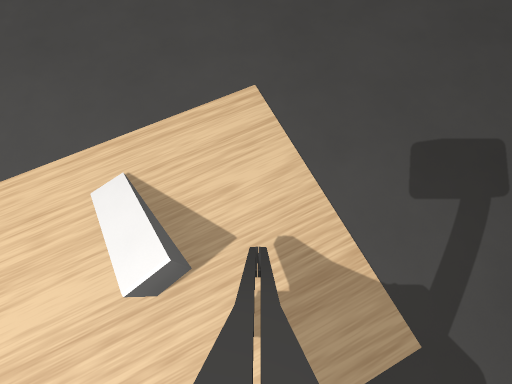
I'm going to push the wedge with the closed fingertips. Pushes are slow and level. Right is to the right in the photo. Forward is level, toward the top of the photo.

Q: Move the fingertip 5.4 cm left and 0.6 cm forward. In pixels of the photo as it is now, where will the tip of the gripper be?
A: (157, 239)

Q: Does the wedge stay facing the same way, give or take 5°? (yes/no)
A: no

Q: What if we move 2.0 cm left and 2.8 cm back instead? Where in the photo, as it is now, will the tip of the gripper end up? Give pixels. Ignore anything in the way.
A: (217, 308)

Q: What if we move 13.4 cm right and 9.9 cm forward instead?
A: (456, 100)

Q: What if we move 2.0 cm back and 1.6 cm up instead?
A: (258, 289)

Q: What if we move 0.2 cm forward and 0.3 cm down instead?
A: (257, 246)
